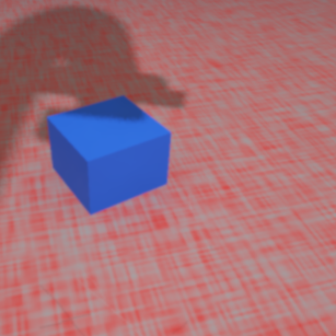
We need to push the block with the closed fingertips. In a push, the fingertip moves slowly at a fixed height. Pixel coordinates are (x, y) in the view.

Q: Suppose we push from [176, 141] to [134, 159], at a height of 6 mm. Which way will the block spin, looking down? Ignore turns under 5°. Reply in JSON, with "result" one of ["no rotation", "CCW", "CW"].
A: {"result": "no rotation"}
